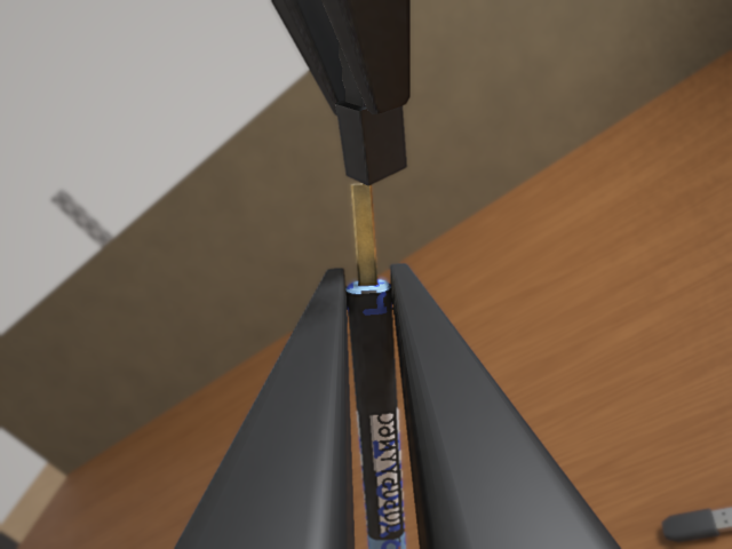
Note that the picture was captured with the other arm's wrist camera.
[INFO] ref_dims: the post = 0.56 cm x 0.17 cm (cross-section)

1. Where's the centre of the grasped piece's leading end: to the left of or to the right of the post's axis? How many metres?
0.0043 m right
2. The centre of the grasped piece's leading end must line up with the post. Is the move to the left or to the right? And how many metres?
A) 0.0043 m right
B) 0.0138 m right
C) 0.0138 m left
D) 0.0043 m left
D
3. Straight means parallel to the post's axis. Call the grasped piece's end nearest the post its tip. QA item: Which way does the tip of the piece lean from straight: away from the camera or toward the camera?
The tip leans 15° away from the camera.
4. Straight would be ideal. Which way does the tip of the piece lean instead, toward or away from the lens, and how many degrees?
Away from the lens, 15°
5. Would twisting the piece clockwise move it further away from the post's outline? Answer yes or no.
No
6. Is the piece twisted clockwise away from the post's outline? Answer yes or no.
No
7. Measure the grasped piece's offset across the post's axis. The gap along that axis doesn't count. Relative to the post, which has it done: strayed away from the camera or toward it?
away
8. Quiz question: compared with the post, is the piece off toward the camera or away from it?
Away from it
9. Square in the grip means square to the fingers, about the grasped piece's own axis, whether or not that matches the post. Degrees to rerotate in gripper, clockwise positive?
+13°
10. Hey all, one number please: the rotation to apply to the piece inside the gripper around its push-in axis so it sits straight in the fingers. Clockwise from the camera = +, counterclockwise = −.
13°
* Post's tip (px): (361, 183)
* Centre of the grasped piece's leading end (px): (376, 172)
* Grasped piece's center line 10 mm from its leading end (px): (372, 135)
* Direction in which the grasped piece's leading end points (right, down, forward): [0.11, 0.81, 0.58]
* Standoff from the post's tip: 0.0022 m
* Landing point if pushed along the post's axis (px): (377, 180)
